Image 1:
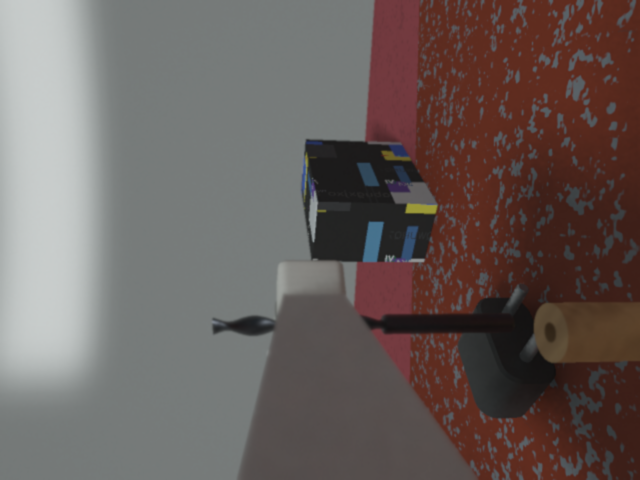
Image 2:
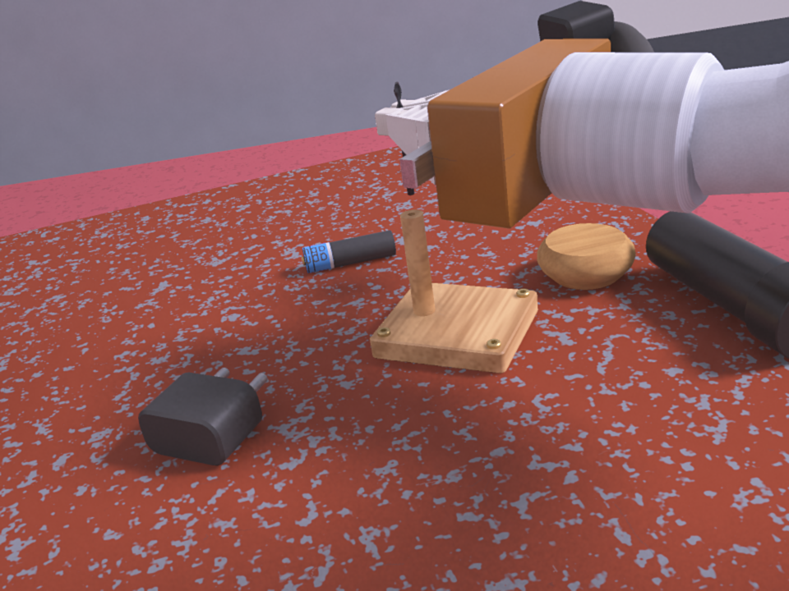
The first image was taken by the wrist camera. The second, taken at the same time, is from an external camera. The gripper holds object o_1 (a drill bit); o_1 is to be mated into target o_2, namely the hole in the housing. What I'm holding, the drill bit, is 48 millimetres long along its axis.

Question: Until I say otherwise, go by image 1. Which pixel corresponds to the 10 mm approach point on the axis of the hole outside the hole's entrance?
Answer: [494, 333]
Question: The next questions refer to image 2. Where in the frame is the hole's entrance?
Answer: [411, 214]
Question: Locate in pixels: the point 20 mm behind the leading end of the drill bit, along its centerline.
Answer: [405, 149]
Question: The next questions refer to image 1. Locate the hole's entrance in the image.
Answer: [550, 332]
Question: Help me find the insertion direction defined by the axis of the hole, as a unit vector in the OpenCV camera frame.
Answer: [0.99, 0.01, 0.13]
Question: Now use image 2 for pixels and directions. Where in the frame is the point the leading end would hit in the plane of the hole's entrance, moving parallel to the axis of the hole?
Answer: [413, 211]
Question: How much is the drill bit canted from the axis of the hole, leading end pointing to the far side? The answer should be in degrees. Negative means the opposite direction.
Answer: 0
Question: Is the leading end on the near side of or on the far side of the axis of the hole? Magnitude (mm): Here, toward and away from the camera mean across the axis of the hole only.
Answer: 2.4 mm to the far side
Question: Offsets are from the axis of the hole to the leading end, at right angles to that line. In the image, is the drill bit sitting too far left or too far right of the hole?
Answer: Right
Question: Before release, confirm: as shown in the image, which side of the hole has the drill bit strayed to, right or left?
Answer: Right
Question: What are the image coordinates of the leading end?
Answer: [411, 194]
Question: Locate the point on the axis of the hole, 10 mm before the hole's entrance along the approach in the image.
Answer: [408, 192]
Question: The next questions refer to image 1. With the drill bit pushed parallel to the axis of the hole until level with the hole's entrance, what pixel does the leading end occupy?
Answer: [556, 322]
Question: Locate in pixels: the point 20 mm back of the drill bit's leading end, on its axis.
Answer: [392, 324]
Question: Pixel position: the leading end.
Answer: [510, 322]
